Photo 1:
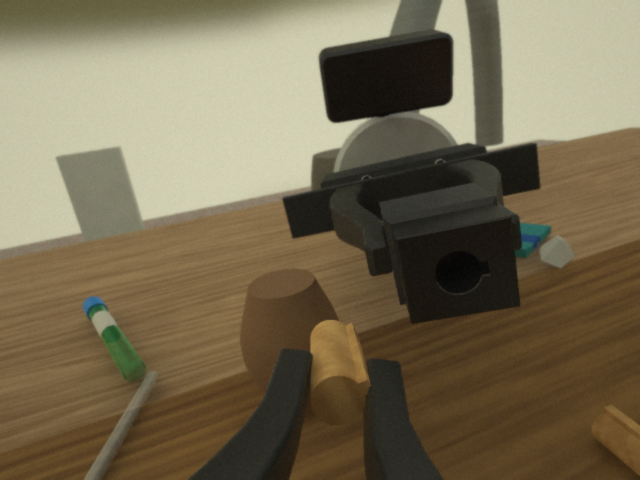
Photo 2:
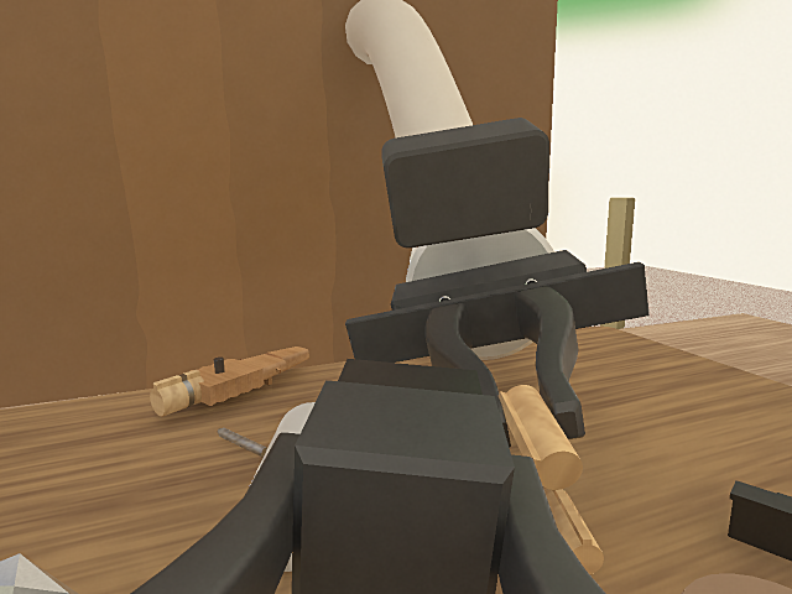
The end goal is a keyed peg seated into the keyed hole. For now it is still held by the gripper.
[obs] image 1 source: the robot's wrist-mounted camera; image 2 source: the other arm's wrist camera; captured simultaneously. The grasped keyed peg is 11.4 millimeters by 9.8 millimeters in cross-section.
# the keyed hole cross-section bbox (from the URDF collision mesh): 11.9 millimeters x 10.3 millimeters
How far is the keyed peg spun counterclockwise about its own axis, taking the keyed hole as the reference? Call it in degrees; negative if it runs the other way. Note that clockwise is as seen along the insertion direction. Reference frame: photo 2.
14
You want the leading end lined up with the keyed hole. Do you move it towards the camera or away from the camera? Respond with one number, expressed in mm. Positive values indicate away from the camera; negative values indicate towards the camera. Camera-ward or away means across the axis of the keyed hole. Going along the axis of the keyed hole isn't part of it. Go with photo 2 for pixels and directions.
-19.2
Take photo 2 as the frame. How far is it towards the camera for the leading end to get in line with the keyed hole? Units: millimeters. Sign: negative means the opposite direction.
19.2
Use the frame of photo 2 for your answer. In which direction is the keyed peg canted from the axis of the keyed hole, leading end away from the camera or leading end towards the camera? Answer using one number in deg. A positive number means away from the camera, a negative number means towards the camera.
7
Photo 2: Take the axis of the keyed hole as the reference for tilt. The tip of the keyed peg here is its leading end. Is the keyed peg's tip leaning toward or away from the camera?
It's leaning away from the camera.
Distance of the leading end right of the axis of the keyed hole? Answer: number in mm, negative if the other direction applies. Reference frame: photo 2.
28.1
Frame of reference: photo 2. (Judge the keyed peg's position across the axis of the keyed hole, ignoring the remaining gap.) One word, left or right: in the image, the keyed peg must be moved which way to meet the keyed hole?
left
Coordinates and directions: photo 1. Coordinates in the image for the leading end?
(330, 338)
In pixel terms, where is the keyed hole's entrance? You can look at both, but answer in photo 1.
(459, 273)
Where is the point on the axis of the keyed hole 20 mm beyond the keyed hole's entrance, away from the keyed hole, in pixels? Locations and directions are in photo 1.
(485, 314)
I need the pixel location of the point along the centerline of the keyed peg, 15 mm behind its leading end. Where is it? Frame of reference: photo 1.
(334, 369)
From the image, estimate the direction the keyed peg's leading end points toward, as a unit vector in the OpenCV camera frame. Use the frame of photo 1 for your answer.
[-0.03, -0.18, 0.98]
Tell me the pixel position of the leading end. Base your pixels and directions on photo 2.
(559, 470)
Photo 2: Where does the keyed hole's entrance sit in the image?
(407, 414)
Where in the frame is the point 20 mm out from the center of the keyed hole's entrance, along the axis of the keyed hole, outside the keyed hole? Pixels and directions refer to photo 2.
(410, 374)
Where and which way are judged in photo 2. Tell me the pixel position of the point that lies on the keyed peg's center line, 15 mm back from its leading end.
(535, 428)
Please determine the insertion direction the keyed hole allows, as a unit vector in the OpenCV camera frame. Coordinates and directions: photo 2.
[-0.06, 0.25, -0.96]
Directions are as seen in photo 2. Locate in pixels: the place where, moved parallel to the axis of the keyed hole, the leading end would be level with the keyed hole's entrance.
(561, 475)
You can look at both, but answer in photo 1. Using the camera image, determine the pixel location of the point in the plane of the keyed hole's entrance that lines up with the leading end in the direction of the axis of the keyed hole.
(330, 335)
